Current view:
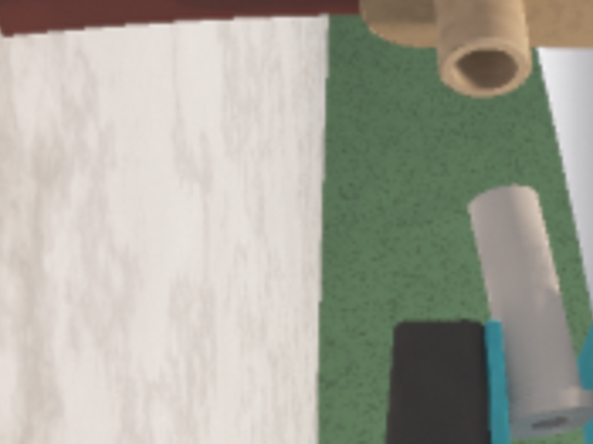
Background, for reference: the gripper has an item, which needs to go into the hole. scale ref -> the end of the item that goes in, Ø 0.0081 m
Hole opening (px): (485, 70)
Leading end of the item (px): (503, 202)
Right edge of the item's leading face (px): (536, 196)
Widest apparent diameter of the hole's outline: 65 px
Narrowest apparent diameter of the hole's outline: 41 px
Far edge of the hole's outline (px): (487, 90)
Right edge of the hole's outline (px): (518, 67)
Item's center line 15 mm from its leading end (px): (529, 320)
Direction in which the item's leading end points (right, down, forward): [-0.15, -0.95, 0.28]
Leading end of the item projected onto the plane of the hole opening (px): (490, 69)

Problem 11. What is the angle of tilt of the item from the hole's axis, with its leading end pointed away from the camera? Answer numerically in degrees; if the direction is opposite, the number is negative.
-6

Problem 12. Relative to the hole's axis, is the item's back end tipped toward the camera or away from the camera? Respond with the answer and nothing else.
Away

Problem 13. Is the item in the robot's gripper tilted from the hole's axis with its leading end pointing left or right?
Left

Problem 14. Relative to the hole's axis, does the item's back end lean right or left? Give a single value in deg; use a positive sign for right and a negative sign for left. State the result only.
7
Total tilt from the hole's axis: 9°
